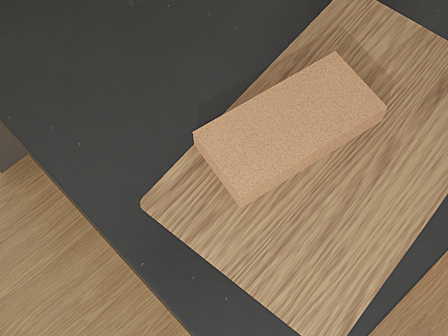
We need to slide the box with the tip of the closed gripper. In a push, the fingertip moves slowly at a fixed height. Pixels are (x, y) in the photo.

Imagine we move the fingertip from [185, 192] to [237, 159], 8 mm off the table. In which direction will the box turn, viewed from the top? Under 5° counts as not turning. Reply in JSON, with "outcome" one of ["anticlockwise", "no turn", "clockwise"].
{"outcome": "no turn"}
